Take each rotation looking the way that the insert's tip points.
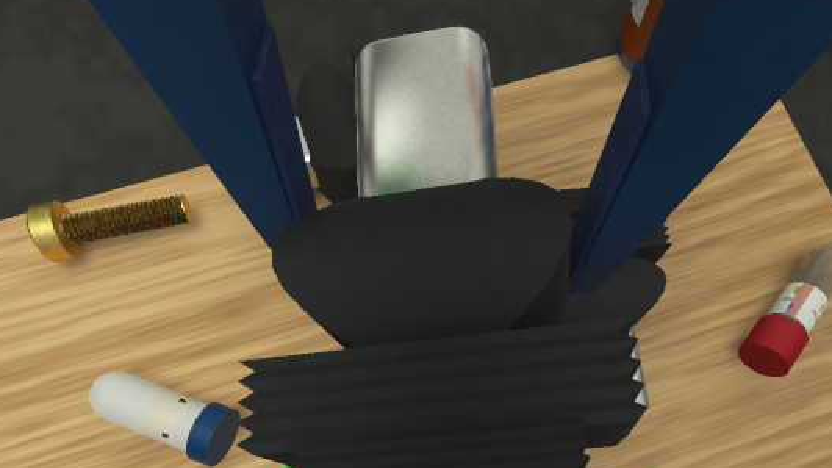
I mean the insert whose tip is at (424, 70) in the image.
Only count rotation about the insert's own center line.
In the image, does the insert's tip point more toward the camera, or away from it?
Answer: away

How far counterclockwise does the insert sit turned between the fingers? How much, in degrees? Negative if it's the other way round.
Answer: 12.1

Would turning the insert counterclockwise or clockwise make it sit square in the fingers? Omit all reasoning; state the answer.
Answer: clockwise
